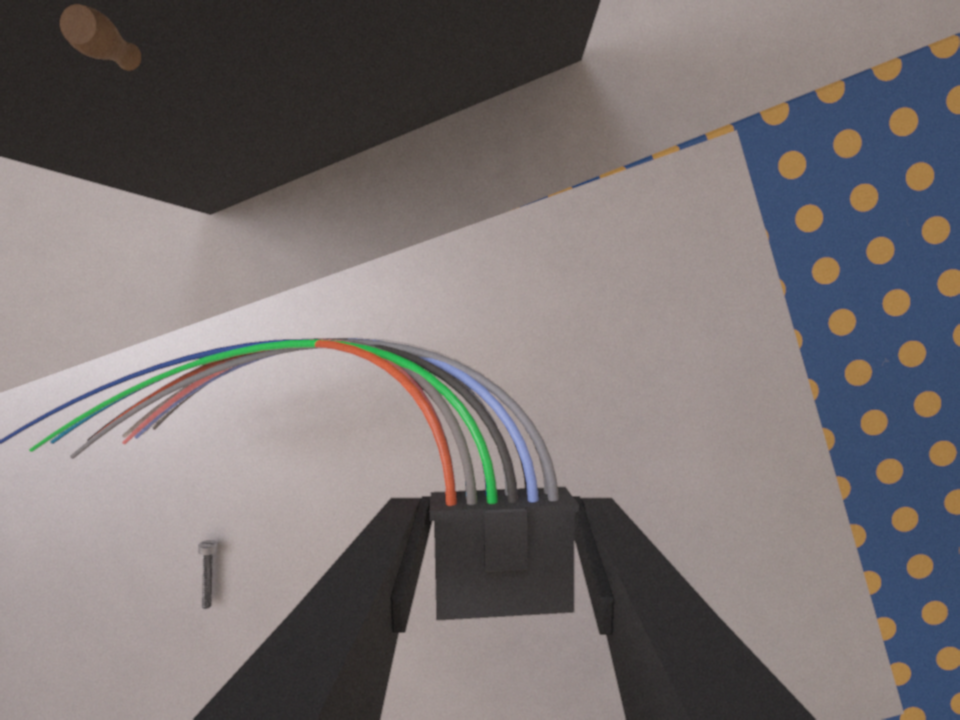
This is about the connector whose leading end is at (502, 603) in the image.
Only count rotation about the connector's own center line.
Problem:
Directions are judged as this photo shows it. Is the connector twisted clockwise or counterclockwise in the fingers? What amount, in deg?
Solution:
Counterclockwise, 6°
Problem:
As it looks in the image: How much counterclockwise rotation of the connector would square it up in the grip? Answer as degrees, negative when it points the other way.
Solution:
-6
